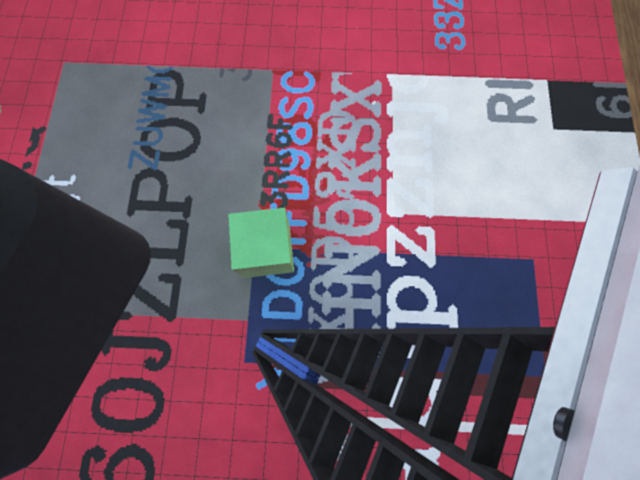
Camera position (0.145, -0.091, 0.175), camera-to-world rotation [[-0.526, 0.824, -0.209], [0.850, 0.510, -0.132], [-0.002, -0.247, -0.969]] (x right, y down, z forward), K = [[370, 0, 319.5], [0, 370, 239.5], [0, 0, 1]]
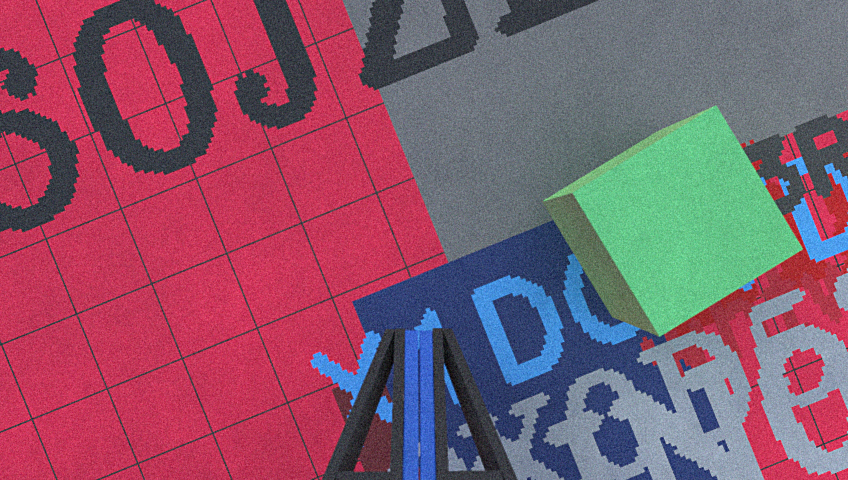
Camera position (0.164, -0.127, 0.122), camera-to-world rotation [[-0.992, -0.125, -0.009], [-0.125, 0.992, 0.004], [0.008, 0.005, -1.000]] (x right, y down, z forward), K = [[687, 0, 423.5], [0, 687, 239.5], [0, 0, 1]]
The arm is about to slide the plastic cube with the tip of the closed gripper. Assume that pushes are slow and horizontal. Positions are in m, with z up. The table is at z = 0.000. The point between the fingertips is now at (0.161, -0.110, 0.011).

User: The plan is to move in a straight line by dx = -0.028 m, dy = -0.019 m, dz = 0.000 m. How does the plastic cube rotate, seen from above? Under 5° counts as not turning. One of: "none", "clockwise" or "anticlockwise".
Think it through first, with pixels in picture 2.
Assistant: The push goes from (418, 342) to (606, 247).
In picture 2, it goes mostly right.
The center of mass is at (658, 222).
The push's line passes through the center of mass.
Pushing right, through the center of mass, slides it with almost no turn.
Answer: none
